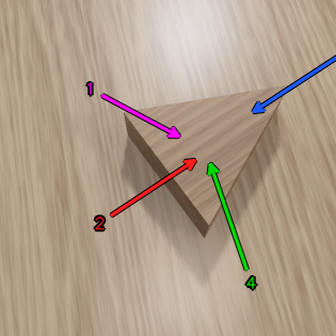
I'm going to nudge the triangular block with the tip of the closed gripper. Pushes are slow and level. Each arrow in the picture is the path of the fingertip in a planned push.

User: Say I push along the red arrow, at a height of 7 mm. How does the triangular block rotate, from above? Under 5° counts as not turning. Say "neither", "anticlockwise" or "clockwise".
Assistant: neither
